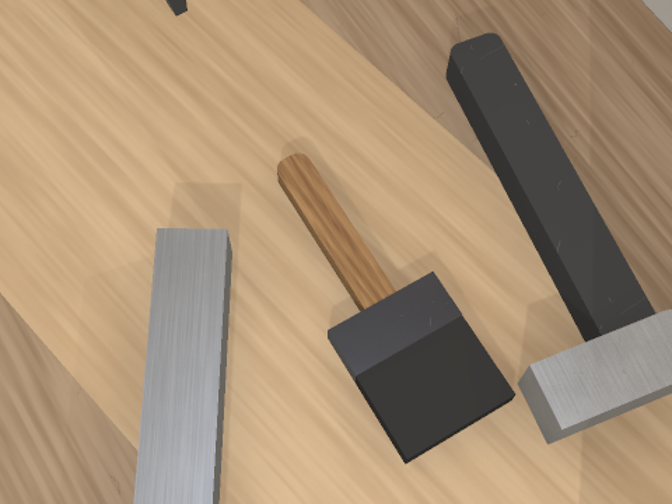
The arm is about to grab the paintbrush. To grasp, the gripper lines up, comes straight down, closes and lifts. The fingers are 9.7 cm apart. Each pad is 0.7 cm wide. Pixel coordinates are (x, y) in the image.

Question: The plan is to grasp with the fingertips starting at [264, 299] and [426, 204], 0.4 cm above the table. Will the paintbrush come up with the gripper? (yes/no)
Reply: yes
